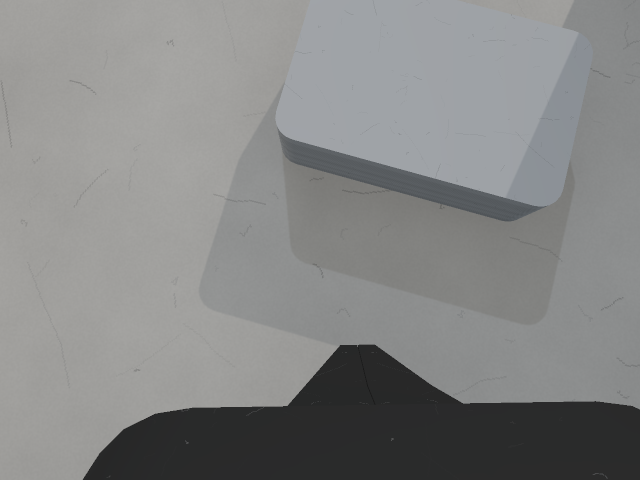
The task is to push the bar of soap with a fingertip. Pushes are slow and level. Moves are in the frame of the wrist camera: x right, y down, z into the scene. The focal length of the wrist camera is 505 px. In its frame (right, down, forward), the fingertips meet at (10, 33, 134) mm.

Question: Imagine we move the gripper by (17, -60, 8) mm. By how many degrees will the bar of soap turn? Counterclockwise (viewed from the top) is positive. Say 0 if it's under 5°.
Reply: 0

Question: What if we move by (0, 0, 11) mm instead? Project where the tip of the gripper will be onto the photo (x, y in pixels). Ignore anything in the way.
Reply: (354, 355)
